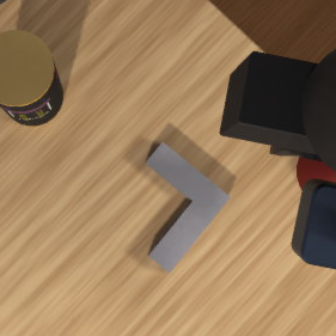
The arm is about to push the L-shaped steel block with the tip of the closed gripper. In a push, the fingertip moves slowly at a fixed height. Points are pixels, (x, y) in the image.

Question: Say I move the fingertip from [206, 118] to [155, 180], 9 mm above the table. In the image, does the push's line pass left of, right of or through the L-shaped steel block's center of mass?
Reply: Left of it

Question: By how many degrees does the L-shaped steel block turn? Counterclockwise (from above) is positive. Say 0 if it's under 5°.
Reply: 30
